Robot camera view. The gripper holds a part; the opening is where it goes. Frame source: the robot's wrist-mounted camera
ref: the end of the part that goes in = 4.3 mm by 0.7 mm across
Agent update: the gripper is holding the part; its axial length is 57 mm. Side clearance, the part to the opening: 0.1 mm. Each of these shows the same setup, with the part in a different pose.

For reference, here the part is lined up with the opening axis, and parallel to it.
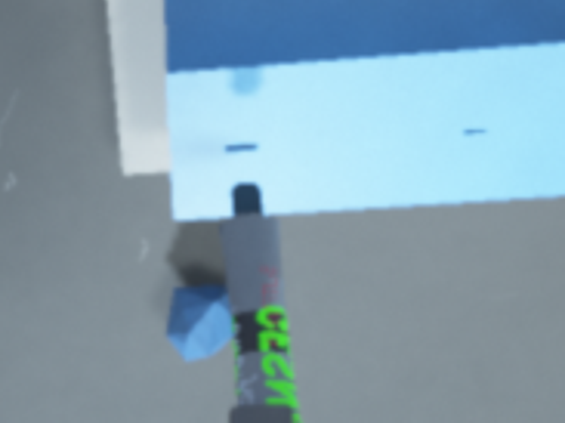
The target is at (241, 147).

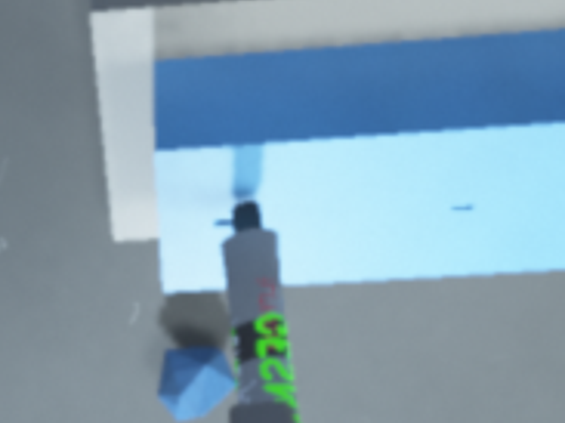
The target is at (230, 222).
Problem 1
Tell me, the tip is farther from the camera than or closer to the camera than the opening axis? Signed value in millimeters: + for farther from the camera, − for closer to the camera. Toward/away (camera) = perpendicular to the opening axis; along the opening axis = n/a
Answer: -4
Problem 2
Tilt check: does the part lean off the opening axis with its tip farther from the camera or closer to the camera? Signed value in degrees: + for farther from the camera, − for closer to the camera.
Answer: 3

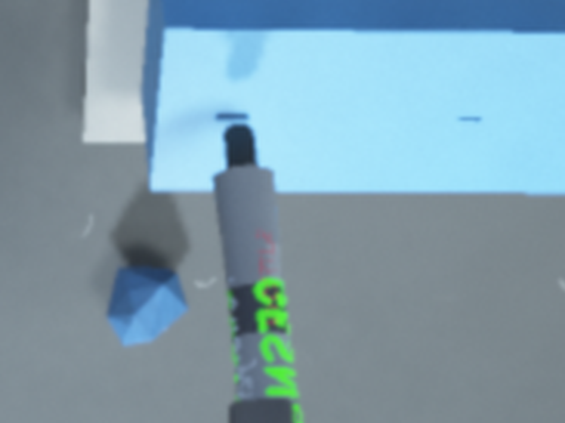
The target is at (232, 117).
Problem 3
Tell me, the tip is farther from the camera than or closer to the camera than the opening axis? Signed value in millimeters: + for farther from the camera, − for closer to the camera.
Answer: -2
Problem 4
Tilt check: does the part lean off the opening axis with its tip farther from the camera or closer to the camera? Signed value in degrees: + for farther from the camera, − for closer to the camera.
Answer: -11

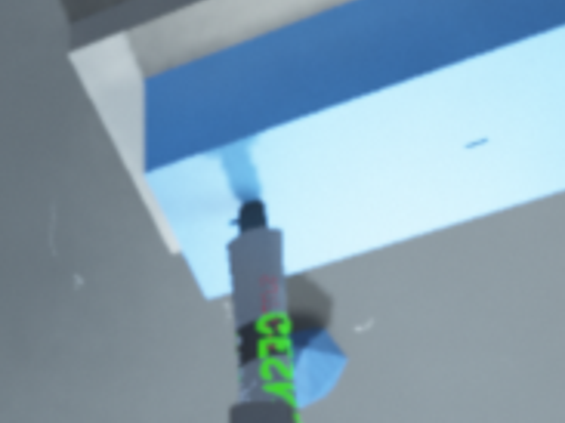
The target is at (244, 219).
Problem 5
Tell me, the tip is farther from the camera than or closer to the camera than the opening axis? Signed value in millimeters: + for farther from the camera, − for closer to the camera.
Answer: -3
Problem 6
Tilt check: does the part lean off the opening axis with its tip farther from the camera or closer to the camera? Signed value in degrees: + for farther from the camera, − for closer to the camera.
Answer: 4

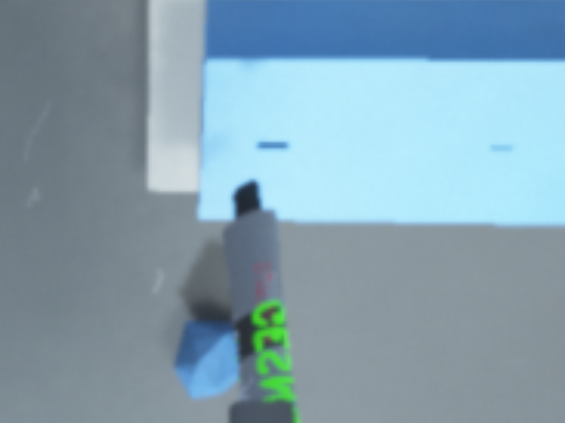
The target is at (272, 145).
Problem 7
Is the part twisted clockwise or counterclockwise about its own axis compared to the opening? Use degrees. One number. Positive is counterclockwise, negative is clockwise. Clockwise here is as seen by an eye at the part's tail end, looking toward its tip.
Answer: 32
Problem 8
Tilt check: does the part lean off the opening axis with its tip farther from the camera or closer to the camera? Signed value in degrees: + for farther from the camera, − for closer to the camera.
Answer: -9

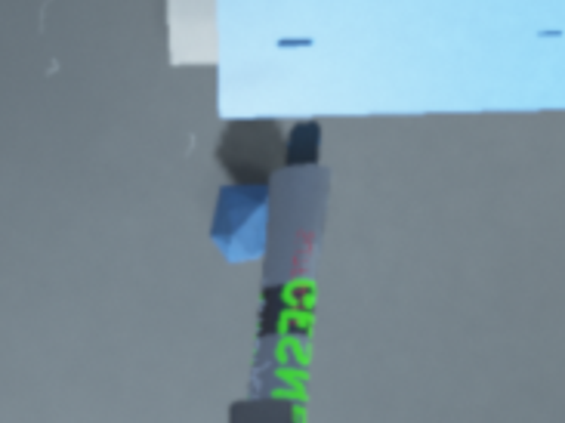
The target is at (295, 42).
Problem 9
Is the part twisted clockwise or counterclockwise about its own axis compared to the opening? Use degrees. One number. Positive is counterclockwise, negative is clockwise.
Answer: 14
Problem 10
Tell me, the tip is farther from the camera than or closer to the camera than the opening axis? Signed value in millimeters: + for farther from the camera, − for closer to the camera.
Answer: 4
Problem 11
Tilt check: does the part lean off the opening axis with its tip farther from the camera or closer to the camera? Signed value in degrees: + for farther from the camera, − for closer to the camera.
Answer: -6

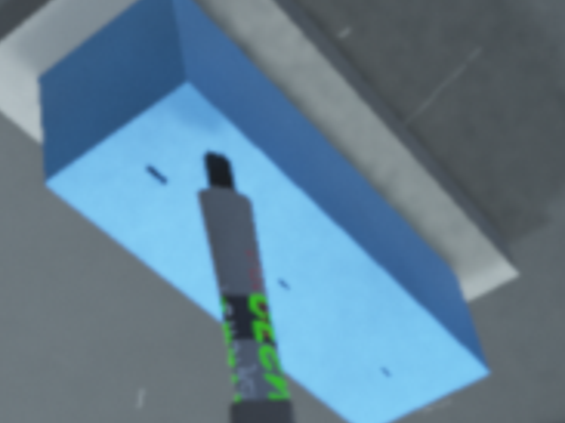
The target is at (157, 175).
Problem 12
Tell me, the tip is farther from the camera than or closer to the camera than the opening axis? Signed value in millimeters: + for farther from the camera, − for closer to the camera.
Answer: -5
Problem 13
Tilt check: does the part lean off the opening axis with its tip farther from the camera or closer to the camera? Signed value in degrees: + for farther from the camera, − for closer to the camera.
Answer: 0

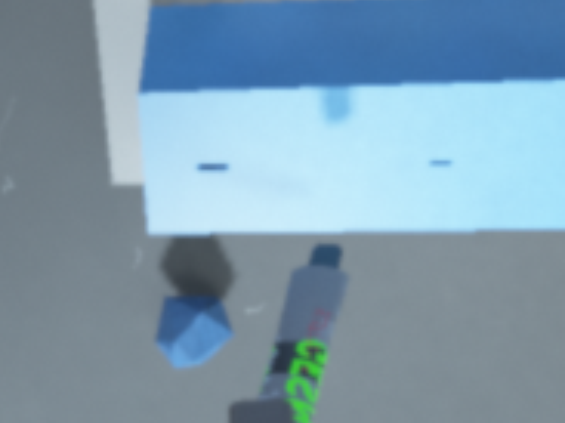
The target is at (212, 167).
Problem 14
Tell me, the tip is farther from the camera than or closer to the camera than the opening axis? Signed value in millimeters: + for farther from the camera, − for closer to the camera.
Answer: 5
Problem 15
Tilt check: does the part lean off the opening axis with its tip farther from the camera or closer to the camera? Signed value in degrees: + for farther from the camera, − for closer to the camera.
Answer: 11
